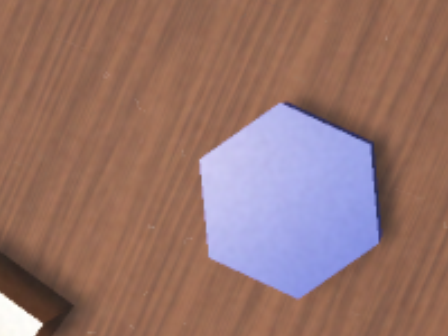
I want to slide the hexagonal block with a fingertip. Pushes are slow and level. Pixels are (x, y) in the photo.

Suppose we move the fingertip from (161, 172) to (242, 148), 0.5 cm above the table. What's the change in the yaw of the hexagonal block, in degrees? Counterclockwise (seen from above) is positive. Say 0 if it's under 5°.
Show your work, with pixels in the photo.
In the photo, it goes mostly right.
The center of mass is at (293, 198).
The push's line passes above the center of mass.
Pushing right, above the center of mass, turns it clockwise.
Answer: -15
